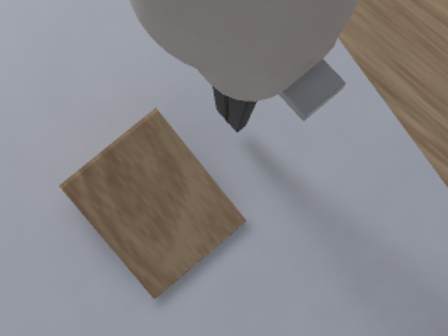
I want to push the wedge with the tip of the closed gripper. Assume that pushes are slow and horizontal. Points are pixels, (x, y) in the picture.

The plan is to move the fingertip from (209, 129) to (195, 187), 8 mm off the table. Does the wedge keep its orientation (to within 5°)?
No.
